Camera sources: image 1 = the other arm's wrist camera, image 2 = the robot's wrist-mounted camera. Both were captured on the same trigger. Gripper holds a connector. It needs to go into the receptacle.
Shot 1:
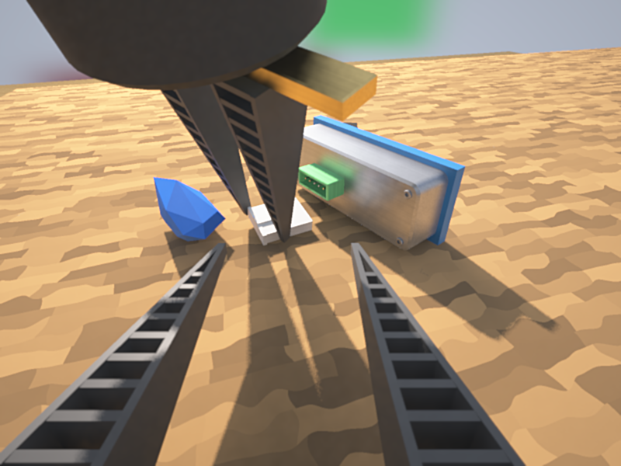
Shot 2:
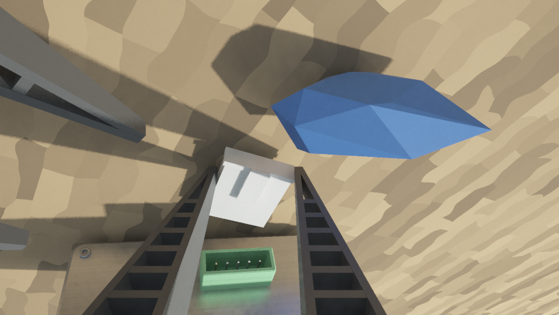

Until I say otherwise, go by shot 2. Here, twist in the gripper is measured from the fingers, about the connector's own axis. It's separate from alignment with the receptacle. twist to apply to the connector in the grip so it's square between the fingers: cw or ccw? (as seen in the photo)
cw
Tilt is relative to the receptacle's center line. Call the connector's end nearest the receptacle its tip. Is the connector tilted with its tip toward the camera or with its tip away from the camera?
It's tilted 3° with its tip toward the camera.
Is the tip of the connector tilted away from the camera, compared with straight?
No
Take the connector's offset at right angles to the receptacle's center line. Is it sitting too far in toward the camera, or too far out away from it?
Too far out away from it
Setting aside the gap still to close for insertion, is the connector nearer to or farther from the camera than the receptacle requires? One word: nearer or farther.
farther
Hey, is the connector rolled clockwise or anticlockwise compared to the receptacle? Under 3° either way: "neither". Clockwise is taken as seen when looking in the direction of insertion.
clockwise
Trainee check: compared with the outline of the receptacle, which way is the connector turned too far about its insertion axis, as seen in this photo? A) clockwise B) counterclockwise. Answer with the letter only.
A
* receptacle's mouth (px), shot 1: [312, 184]
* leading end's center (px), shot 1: [303, 212]
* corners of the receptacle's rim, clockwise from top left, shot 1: [299, 171], [326, 186], [325, 198], [299, 182]
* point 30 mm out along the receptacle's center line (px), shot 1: [267, 200]
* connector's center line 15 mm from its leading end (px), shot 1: [280, 219]
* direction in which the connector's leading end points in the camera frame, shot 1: [0.89, -0.27, 0.36]
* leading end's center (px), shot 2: [234, 214]
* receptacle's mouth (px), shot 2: [238, 260]
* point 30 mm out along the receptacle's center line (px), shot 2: [250, 212]
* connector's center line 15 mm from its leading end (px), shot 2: [247, 190]
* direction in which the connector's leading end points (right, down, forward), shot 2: [-0.38, 0.69, 0.62]
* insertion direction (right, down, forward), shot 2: [-0.20, 0.71, 0.68]
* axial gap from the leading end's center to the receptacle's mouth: 7.5 mm
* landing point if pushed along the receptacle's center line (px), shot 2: [232, 225]
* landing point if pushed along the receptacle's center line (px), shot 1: [313, 208]
